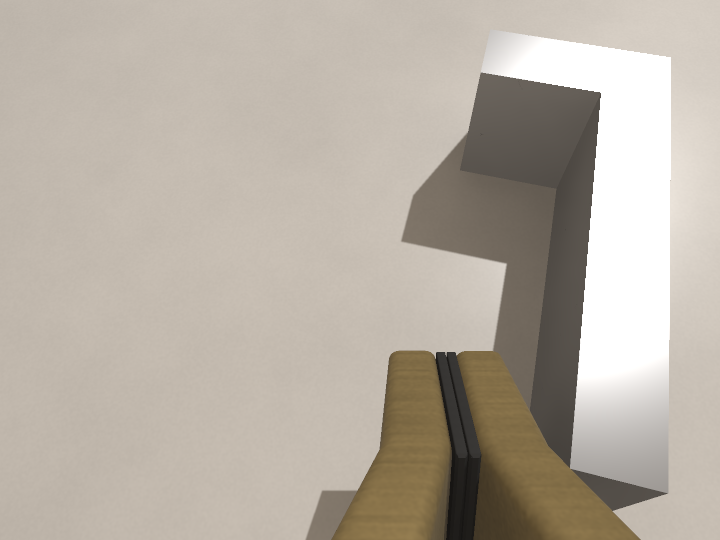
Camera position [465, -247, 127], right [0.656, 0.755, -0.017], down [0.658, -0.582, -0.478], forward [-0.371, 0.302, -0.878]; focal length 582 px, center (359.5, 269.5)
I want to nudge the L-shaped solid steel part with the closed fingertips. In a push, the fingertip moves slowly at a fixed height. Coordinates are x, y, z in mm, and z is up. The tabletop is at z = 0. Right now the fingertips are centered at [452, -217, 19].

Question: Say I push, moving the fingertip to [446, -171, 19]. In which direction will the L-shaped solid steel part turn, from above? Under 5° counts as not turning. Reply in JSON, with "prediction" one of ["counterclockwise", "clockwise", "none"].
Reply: {"prediction": "counterclockwise"}

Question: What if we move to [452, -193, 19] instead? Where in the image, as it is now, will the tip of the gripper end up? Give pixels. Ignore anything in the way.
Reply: [529, 325]
